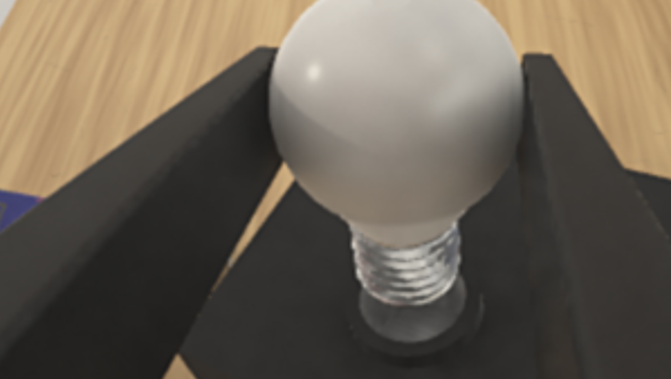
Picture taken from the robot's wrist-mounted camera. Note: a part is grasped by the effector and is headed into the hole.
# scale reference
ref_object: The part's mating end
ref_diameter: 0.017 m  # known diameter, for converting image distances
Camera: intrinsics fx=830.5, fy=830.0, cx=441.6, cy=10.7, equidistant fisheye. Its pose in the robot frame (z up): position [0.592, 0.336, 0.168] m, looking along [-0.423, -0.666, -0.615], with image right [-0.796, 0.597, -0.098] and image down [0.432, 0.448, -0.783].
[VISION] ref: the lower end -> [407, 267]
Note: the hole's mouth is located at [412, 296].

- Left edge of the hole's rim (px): [360, 307]
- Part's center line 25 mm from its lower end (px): [401, 164]
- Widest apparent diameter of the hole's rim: 106 px
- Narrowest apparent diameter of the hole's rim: 87 px
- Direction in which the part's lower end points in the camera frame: [0.01, 0.80, 0.60]
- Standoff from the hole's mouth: 6.8 mm
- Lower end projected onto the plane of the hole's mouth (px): [413, 289]

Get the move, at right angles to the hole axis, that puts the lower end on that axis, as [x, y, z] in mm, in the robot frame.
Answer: [0.9, 1.1, 0.0]

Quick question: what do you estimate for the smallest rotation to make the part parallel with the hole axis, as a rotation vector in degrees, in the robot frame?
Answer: [2, 5, 0]

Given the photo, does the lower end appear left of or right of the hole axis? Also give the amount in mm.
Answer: 0.4 mm right

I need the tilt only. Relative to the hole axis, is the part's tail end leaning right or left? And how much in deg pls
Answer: 5 deg right

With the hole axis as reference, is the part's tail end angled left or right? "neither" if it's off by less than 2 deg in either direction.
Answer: Right

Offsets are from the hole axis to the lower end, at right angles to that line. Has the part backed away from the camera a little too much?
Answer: Yes

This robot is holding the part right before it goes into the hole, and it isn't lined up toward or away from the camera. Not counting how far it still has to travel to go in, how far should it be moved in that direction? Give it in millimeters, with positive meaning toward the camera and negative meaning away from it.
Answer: +1.4 mm

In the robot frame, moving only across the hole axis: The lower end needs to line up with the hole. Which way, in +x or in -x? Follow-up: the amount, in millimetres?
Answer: 0.9 mm +x
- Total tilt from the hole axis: 5 deg
